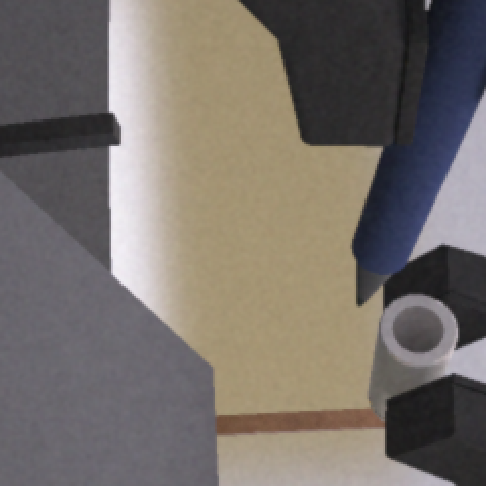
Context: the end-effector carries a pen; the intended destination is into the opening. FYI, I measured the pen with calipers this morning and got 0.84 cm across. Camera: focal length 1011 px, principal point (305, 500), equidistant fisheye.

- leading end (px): (359, 304)
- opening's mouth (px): (418, 329)
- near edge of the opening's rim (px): (414, 352)
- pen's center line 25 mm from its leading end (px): (388, 230)
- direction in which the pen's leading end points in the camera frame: [-0.11, 0.23, 0.97]
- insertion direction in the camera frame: [0.00, 0.24, 0.97]
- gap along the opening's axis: 11.3 mm
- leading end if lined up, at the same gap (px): (425, 301)
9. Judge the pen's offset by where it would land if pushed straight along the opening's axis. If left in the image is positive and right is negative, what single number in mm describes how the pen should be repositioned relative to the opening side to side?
-10.2 mm
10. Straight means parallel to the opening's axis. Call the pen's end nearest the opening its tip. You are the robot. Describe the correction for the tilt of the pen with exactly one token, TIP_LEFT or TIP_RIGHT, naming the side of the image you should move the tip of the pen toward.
TIP_RIGHT
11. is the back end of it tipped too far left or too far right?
right
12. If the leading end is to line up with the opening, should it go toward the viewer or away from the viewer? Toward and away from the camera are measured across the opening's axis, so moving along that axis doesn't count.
away
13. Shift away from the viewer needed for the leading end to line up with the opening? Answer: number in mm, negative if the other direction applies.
2.8
